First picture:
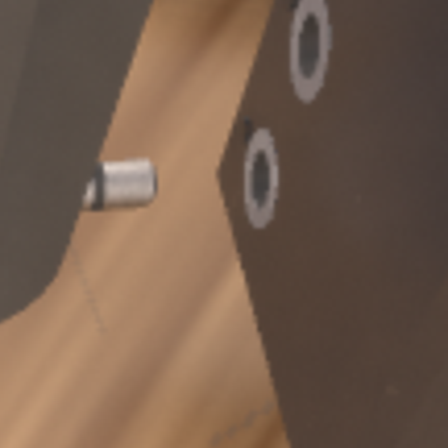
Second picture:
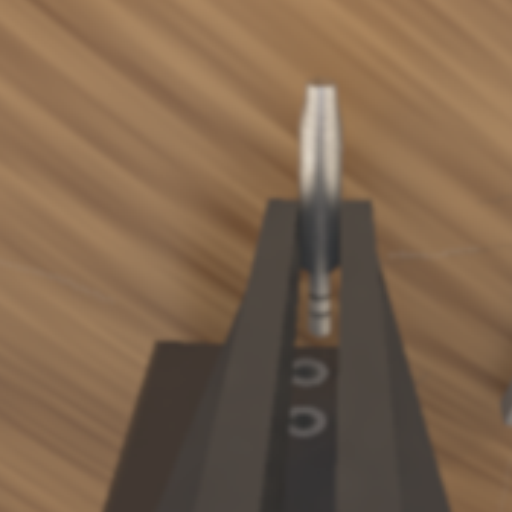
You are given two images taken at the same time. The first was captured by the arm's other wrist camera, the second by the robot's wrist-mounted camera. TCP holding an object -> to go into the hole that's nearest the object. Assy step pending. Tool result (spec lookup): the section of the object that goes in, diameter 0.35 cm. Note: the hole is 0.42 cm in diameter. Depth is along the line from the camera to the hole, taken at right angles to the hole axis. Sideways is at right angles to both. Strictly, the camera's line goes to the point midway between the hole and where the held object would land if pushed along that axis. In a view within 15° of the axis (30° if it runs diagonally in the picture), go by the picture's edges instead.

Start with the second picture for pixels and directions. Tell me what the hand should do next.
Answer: Move the object 0.23 cm left and 0.17 cm closer to the camera. Then push it straight in.
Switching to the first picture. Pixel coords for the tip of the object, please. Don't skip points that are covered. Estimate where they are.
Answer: (152, 183)
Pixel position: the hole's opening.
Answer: (260, 179)
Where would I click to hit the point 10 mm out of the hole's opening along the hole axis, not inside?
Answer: (132, 191)
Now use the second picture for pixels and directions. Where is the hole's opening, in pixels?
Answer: (306, 372)
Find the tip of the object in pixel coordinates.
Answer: (319, 331)
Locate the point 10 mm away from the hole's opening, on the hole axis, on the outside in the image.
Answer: (305, 326)
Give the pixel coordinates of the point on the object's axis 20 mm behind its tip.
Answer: (319, 231)
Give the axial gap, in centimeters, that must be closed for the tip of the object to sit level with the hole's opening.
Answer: 0.76 cm
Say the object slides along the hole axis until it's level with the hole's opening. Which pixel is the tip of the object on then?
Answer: (319, 366)
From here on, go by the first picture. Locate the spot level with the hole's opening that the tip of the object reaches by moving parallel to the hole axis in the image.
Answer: (248, 174)
